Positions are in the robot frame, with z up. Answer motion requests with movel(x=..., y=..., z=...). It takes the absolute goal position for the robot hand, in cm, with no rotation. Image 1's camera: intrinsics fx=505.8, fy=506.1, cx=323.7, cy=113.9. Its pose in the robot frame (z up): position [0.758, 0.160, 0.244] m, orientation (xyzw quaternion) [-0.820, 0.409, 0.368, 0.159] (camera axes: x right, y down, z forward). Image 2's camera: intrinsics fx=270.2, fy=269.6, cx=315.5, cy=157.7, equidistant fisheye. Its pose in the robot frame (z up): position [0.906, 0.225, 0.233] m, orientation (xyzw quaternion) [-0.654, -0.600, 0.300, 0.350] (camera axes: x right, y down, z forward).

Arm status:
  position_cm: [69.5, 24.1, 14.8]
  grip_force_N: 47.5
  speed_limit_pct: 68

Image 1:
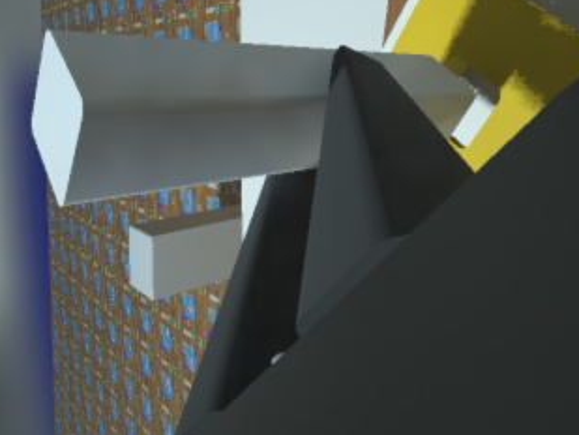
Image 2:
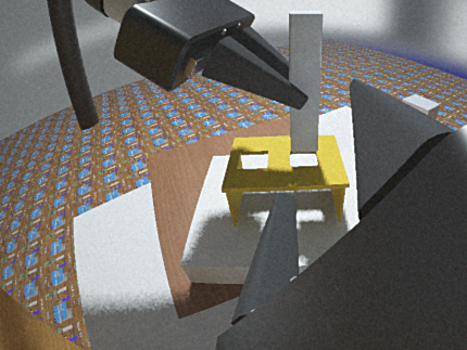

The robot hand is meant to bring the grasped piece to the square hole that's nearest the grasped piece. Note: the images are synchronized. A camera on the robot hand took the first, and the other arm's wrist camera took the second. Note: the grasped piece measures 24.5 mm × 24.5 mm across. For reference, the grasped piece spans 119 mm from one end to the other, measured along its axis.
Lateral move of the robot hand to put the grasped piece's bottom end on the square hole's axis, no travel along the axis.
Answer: movel(x=69.5, y=24.1, z=14.8)
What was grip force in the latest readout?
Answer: 47.5 N
